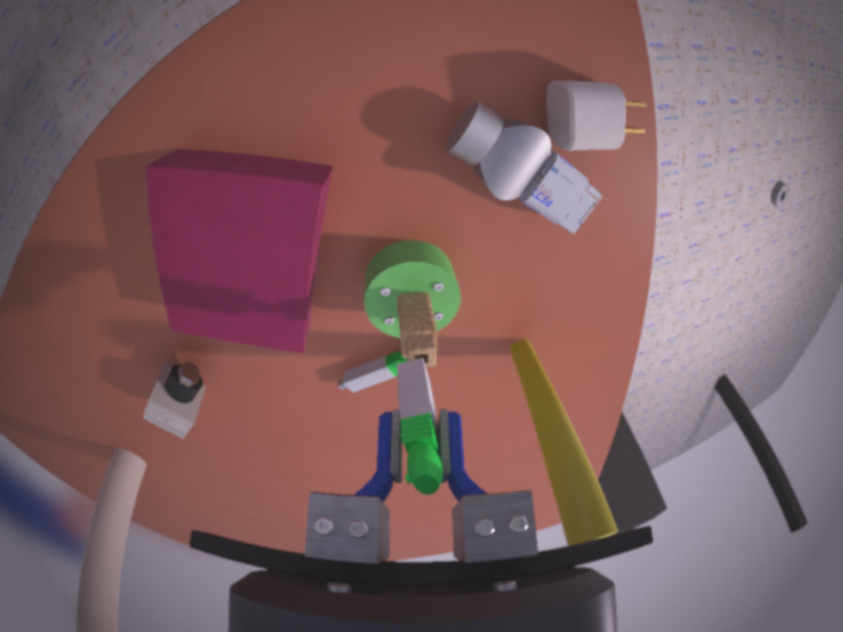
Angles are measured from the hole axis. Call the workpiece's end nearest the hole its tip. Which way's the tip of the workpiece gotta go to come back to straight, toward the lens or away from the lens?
Toward

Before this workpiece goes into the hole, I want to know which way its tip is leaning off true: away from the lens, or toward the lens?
Away from the lens

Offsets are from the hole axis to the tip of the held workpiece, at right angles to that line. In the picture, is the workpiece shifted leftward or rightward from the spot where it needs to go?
It's shifted leftward.

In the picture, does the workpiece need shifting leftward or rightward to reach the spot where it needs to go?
It needs shifting rightward.
